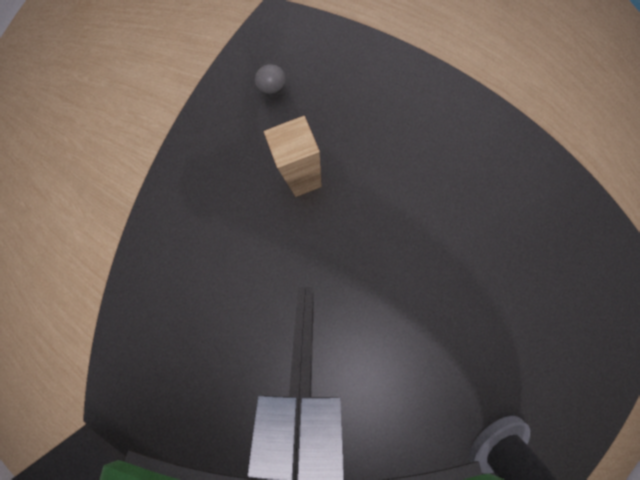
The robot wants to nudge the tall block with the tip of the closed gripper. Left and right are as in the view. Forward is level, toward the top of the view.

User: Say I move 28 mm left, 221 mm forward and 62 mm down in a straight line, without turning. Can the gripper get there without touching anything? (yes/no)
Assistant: no
